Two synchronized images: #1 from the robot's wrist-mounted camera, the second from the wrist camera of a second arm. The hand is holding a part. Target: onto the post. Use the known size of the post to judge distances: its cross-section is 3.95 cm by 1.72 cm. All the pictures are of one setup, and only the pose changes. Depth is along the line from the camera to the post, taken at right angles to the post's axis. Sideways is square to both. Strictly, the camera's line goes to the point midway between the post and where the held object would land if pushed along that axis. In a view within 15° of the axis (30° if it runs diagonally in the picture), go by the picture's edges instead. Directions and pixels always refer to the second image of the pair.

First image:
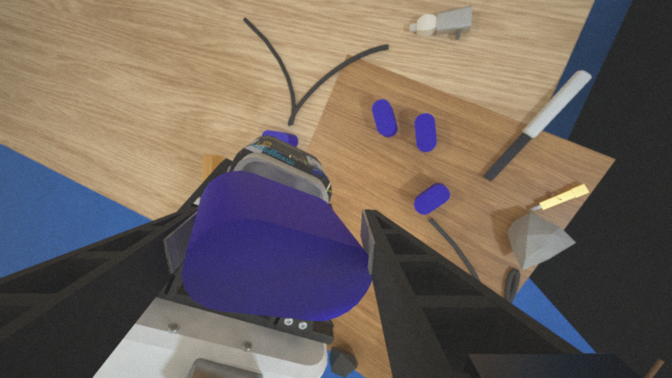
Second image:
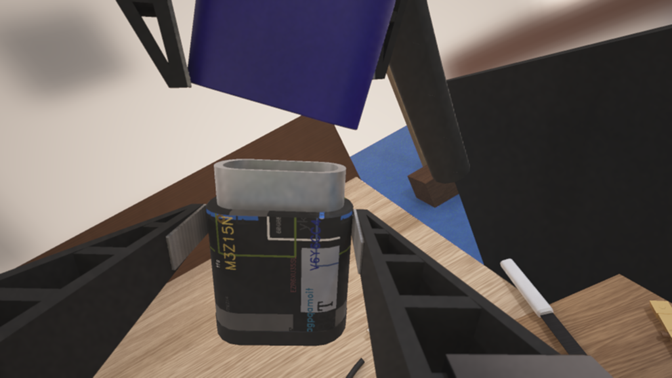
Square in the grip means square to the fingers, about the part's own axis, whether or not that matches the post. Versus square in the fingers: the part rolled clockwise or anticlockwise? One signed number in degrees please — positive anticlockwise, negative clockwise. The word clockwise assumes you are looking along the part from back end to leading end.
-27
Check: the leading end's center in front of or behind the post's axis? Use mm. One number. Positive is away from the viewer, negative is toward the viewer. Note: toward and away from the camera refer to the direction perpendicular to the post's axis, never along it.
-4
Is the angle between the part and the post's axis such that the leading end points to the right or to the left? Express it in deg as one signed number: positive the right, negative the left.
-13
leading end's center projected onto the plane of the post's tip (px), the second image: (278, 168)

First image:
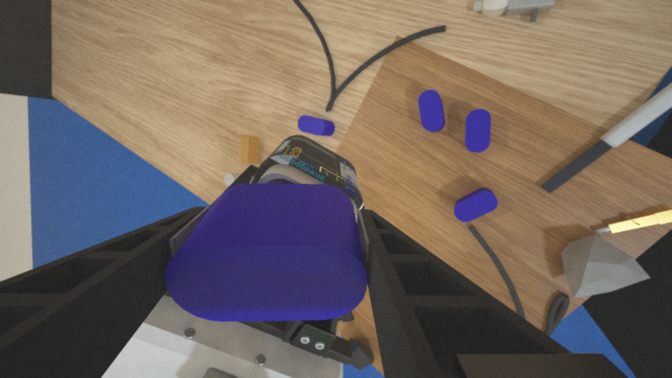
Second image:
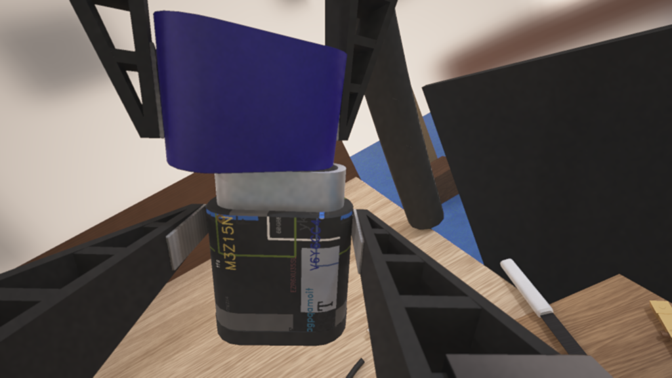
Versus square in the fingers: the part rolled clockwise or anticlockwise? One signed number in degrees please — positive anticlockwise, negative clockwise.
0
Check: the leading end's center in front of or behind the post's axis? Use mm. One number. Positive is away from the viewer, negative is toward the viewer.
-2
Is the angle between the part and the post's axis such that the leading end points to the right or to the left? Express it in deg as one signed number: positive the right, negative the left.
-4
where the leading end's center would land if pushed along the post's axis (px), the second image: (259, 166)

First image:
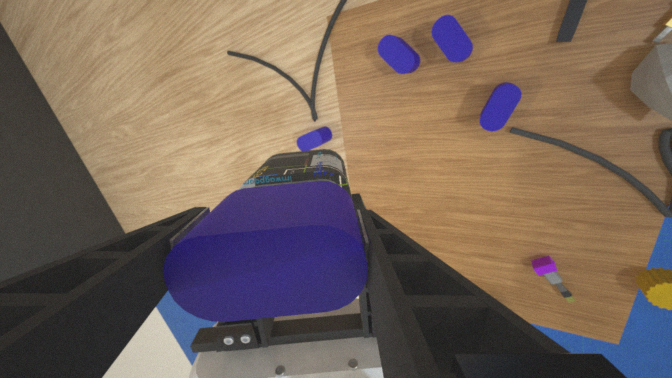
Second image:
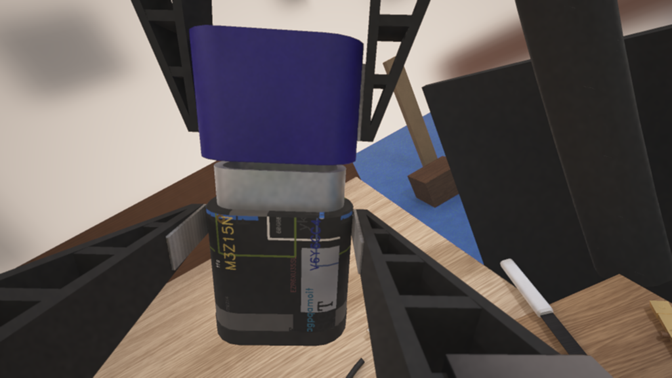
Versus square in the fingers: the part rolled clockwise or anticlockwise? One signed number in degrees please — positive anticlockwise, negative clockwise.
7
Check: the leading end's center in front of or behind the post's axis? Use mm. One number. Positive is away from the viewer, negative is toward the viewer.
1
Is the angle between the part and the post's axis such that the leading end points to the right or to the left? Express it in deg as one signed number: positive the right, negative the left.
0
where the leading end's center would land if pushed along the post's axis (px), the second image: (281, 164)

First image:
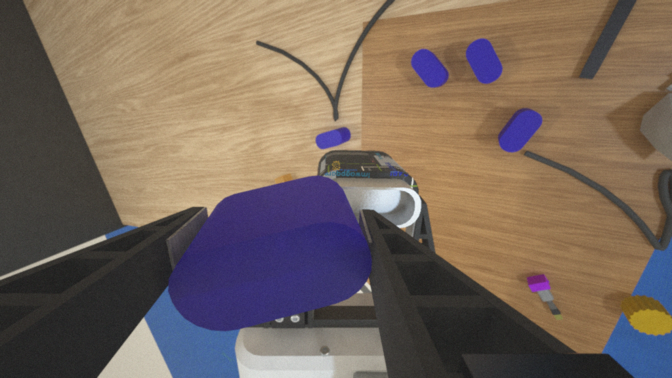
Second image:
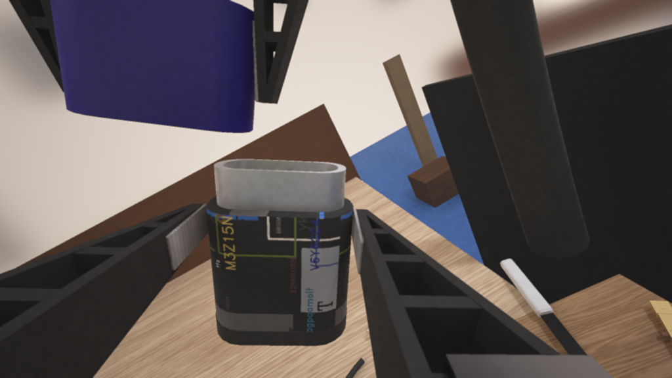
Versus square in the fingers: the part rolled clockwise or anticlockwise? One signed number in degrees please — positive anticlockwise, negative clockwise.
13
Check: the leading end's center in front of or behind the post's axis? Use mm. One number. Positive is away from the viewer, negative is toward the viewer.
13
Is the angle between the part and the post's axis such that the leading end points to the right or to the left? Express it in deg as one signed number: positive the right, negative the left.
-5
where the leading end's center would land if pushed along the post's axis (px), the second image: (177, 160)

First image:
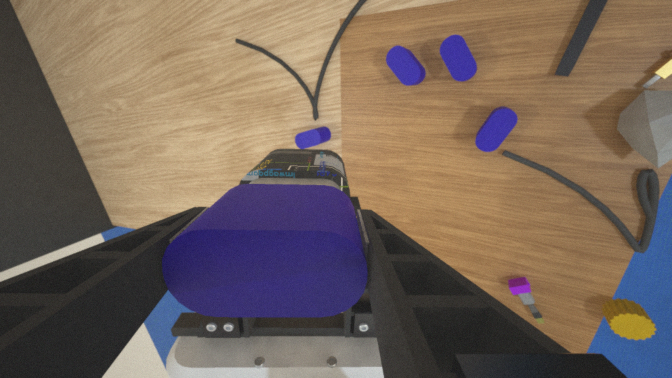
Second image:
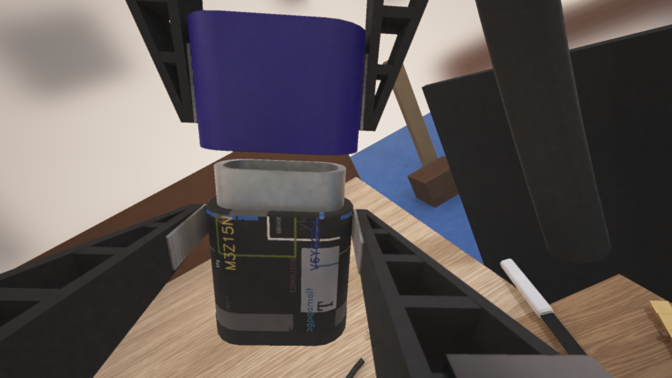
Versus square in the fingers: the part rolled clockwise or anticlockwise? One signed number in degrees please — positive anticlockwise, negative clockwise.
0
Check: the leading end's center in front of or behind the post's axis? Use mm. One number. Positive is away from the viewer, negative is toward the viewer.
0
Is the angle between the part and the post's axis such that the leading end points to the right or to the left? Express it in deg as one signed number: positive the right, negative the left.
0
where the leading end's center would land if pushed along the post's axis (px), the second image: (282, 165)

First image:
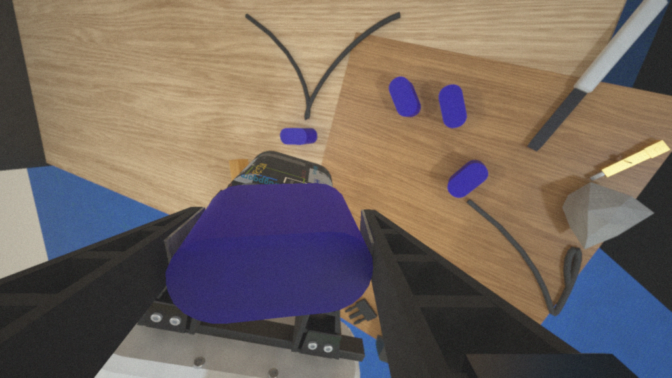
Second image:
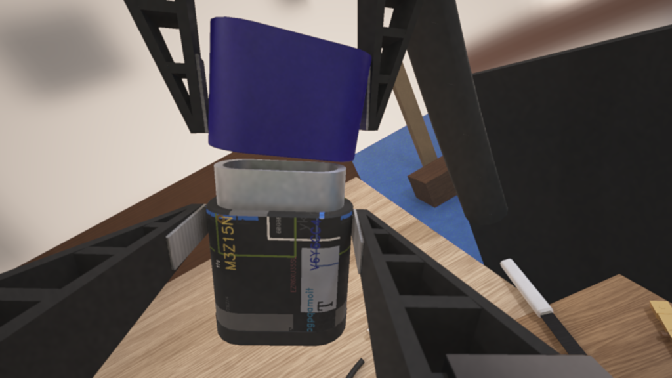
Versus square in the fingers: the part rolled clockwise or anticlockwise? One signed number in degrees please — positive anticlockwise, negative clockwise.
0
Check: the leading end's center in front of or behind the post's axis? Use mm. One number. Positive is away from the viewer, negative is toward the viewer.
5
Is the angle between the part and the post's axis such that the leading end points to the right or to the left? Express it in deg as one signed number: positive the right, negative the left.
-6
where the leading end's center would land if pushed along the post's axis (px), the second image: (286, 162)
